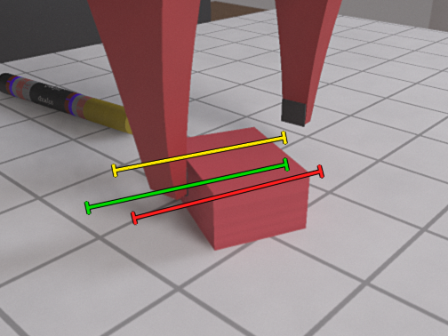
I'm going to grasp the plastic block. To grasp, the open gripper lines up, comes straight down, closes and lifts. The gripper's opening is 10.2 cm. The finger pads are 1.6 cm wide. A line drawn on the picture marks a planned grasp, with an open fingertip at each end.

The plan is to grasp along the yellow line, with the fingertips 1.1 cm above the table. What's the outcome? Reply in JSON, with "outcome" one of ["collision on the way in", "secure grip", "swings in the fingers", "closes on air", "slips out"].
{"outcome": "closes on air"}
